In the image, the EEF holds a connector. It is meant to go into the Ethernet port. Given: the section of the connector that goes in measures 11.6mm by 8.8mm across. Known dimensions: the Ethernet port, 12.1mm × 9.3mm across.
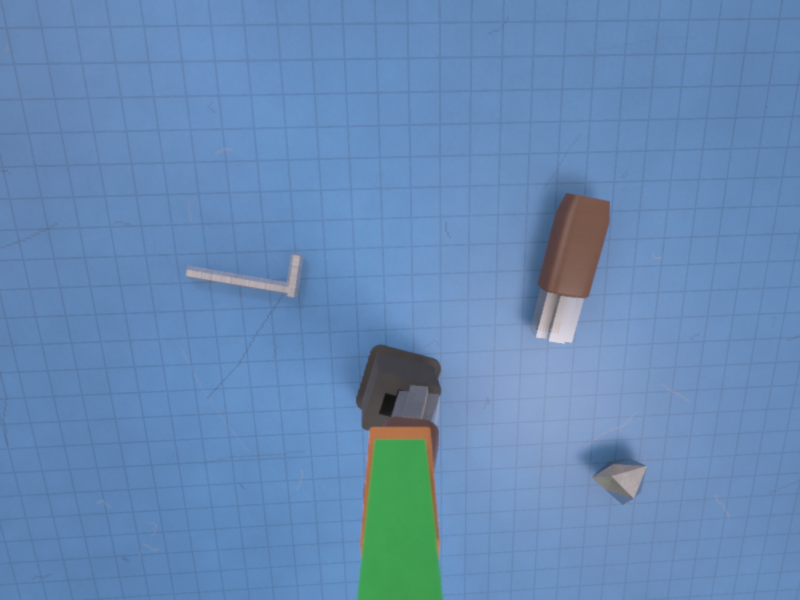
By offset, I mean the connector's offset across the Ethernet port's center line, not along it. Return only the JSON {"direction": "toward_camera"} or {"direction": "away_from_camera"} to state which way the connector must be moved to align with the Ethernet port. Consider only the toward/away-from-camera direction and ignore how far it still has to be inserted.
{"direction": "away_from_camera"}
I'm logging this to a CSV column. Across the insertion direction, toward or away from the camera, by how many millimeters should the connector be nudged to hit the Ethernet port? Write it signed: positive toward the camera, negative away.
-2.8
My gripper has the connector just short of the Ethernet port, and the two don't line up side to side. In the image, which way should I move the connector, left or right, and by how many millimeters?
Left, 5.6 mm
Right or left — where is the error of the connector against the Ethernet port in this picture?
Right
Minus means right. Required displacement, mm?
5.6 mm
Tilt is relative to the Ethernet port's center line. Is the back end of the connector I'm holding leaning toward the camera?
No.
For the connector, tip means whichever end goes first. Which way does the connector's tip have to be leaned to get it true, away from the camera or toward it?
Away
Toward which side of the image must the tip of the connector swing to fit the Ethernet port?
Left
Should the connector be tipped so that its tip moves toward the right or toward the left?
Its tip should move toward the left.
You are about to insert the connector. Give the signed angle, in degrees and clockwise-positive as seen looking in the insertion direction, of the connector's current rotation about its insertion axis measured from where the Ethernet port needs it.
-17°
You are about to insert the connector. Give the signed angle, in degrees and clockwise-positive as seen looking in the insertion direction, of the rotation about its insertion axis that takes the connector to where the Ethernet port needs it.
+17°
